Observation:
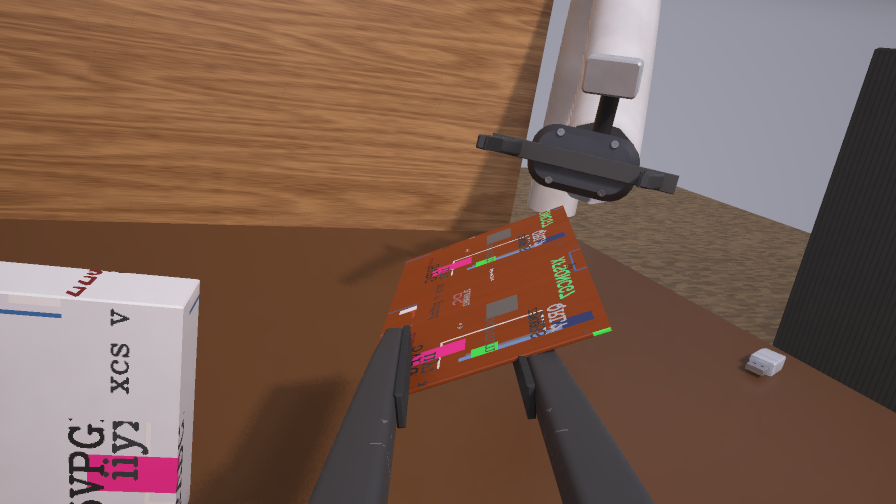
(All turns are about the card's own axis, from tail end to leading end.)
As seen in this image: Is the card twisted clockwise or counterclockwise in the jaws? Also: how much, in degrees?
18 degrees counterclockwise
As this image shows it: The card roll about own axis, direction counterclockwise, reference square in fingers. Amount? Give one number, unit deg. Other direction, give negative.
18
